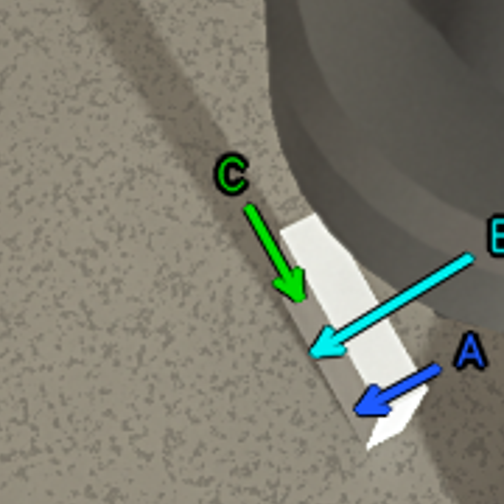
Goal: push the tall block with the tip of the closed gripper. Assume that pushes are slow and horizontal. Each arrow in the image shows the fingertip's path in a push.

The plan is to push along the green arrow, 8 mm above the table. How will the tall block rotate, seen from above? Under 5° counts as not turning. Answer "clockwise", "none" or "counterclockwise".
none
